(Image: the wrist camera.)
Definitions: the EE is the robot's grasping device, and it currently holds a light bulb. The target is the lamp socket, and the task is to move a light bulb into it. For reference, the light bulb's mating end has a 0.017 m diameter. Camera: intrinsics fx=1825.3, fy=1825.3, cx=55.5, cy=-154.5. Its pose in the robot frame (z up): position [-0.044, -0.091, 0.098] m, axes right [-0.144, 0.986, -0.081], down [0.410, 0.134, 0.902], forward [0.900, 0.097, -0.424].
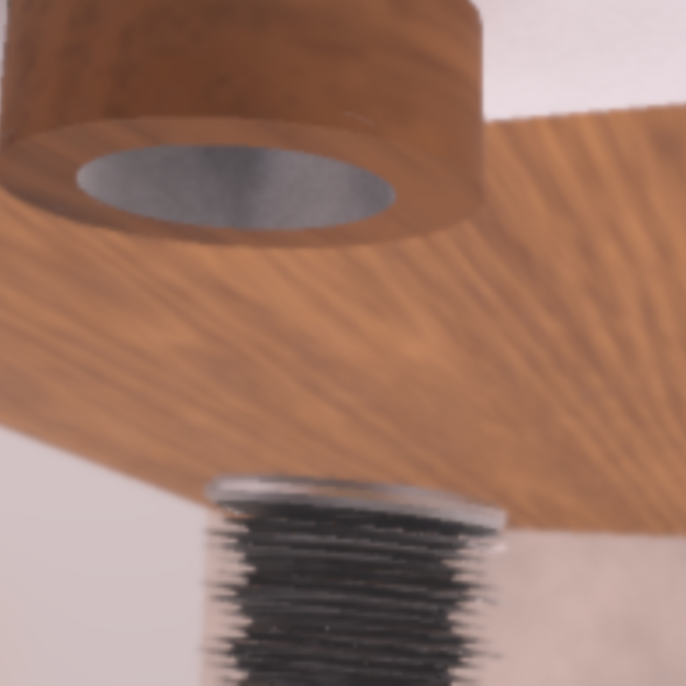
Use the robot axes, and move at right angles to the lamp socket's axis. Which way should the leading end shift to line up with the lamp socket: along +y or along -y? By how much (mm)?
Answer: -y, 9 mm
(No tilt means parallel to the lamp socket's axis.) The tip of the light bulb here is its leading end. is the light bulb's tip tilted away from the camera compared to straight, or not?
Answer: no
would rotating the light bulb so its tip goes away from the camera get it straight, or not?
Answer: yes
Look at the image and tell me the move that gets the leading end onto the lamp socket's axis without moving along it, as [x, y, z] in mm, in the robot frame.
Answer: [-5.2, -8.5, 0.0]
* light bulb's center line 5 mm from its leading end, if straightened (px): (352, 588)
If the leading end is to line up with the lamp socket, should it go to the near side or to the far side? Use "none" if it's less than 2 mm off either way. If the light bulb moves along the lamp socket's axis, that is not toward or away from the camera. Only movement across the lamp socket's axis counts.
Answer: near side
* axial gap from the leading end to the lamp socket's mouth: 15 mm
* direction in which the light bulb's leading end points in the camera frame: [0.10, -0.92, 0.38]
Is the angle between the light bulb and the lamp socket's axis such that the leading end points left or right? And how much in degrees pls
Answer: right, 1 degree
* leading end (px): (353, 491)
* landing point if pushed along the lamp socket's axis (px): (356, 228)
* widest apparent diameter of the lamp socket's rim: 319 px
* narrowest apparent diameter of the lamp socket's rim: 83 px
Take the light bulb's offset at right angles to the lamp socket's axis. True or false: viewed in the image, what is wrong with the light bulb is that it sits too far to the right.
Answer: True
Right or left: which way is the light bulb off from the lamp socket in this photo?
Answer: It's off to the right.
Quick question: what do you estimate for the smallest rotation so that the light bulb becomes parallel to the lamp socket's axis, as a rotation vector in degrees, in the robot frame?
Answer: [-1, -3, 0]
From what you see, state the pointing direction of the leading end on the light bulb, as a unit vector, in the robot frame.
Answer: [-0.05, 0.01, -1.00]
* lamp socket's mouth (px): (234, 190)
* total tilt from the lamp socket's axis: 3 degrees
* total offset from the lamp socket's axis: 10 mm
